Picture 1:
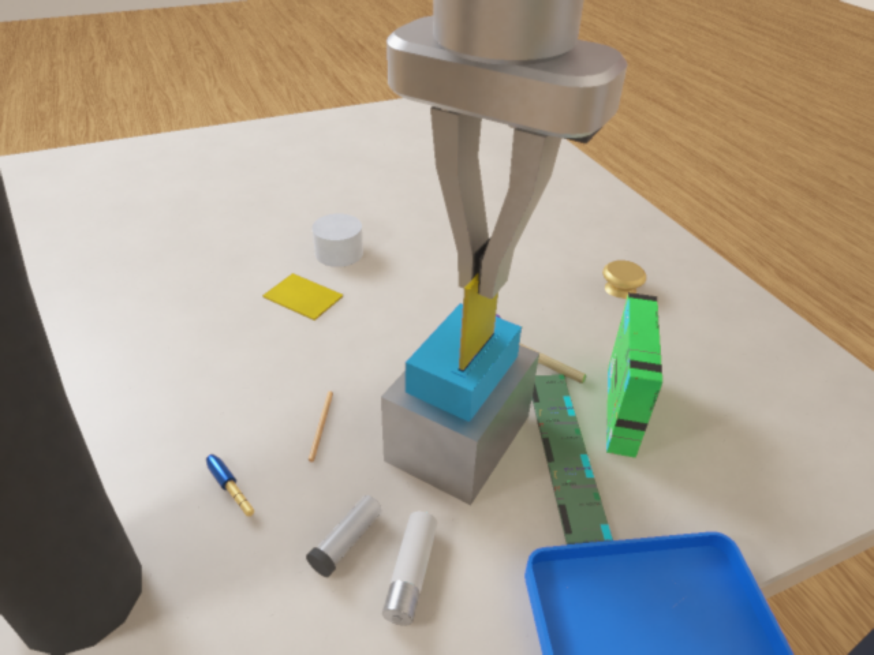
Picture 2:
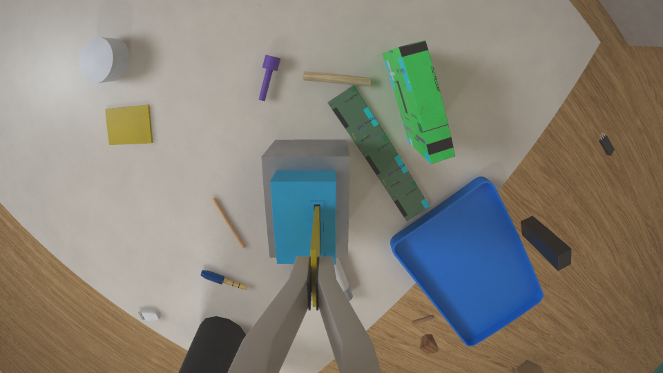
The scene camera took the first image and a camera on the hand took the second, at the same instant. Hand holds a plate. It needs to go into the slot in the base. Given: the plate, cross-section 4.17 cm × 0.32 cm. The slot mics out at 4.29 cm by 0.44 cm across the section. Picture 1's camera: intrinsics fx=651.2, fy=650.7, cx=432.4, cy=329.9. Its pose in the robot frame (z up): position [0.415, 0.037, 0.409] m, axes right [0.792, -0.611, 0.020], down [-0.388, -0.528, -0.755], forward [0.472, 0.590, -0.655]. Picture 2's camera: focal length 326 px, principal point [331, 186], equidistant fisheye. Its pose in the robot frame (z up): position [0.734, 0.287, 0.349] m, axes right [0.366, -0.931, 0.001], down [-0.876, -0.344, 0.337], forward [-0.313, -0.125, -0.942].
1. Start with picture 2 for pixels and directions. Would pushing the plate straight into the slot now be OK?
Yes. It's lined up and straight, so slide it straight in.
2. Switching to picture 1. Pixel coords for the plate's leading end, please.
[476, 349]
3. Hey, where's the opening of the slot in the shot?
[476, 351]
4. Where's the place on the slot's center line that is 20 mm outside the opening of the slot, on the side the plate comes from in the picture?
[478, 326]
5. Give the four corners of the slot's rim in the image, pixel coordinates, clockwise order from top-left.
[489, 330], [495, 333], [463, 372], [456, 369]
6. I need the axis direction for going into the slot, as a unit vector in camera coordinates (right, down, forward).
[-0.02, 0.76, 0.66]
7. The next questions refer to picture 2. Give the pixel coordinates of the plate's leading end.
[317, 231]
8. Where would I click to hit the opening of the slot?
[317, 230]
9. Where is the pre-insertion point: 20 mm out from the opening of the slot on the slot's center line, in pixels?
[316, 243]
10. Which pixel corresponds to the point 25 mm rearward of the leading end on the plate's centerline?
[316, 248]
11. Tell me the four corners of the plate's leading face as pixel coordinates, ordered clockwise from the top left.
[314, 206], [319, 206], [320, 255], [316, 255]
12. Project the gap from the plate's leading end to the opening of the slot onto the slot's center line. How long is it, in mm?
1.4 mm
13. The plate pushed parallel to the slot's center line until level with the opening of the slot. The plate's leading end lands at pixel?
[317, 230]
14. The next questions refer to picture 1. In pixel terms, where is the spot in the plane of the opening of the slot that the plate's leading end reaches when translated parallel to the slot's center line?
[476, 351]
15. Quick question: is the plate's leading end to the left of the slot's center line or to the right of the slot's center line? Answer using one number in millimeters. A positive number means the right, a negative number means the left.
0.1
